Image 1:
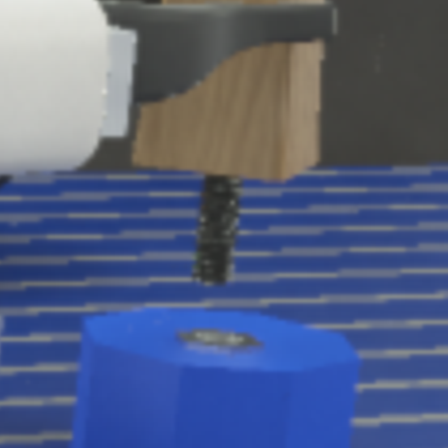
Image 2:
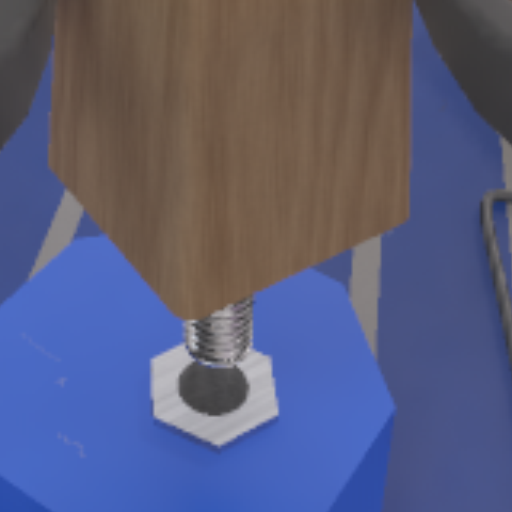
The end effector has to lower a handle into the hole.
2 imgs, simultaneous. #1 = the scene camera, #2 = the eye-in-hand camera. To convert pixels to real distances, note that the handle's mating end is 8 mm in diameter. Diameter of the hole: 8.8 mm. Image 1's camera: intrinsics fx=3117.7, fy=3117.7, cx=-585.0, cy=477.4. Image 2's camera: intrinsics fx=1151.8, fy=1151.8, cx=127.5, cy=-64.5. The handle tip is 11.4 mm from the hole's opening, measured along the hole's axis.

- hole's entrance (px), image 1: [219, 338]
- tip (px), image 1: [211, 281]
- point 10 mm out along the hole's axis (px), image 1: [224, 287]
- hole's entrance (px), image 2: [213, 385]
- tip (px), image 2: [217, 342]
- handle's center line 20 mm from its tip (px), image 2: [222, 208]
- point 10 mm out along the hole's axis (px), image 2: [214, 326]
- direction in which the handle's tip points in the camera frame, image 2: [0.01, 0.89, 0.46]
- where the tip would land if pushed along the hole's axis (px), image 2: [215, 411]
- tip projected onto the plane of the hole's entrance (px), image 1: [204, 339]

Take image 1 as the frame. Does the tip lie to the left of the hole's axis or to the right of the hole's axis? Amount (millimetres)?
3 mm left

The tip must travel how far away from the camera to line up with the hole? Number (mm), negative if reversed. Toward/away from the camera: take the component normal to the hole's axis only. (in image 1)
3

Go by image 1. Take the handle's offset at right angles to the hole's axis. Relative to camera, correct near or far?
Far

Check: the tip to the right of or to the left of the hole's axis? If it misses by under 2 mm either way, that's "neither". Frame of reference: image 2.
neither
